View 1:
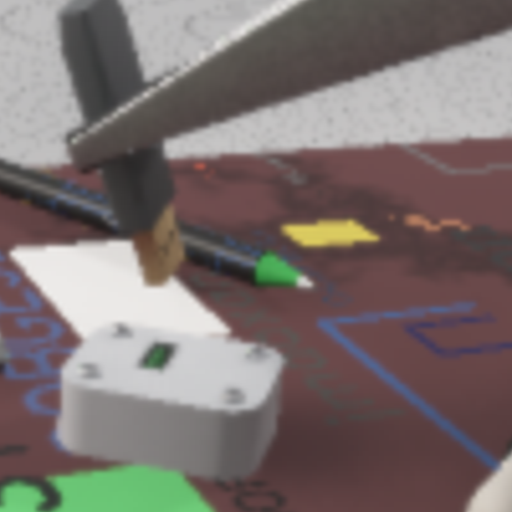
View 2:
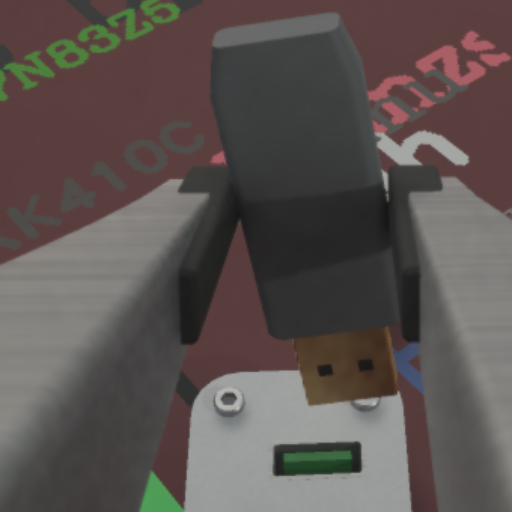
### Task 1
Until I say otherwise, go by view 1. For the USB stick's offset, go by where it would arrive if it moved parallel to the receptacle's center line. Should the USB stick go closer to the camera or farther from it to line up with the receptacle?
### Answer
Closer
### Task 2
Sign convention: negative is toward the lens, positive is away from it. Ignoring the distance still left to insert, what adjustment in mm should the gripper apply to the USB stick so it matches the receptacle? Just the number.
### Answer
-5.2
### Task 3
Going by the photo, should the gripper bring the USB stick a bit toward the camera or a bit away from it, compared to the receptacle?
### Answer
A bit toward the camera, 5.2 mm.
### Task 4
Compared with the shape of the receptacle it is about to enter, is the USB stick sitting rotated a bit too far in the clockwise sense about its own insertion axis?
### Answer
Yes
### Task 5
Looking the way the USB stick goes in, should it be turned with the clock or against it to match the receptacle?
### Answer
Against it
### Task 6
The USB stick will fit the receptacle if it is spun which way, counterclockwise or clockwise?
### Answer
counterclockwise
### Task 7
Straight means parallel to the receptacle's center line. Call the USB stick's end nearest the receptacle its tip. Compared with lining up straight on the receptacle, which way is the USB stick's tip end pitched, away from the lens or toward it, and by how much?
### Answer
Away from the lens, 5°
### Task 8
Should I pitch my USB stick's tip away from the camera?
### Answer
No.
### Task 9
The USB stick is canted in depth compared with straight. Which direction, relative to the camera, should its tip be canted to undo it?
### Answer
Toward the camera
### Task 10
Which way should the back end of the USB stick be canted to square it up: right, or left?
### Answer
It should be canted right.
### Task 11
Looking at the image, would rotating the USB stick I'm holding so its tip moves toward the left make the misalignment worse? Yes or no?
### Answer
No
